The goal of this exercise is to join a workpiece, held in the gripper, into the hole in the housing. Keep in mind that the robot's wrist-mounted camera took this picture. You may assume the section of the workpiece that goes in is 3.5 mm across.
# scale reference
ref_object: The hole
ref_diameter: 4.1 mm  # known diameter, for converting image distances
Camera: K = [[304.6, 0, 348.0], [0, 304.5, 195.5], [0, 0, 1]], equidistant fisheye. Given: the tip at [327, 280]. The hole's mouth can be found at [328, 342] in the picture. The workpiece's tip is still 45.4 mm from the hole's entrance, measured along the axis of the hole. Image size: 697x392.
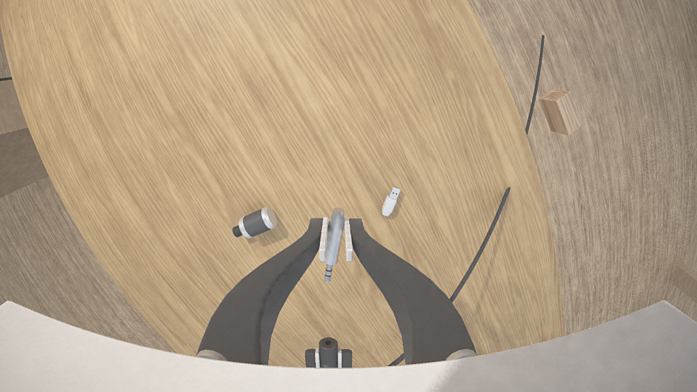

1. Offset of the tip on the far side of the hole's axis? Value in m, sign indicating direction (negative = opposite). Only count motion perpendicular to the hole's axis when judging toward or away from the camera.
0.0012

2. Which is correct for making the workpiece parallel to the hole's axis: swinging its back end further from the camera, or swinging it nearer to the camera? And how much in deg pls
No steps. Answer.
further, 9 degrees

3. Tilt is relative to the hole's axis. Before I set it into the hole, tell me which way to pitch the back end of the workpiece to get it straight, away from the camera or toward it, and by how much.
Away from the camera by 9°
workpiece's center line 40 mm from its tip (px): [337, 217]
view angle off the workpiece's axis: 52 degrees
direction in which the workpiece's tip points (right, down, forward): [-0.16, 0.92, 0.36]
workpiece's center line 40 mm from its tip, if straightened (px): [326, 213]
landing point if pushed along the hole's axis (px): [328, 341]
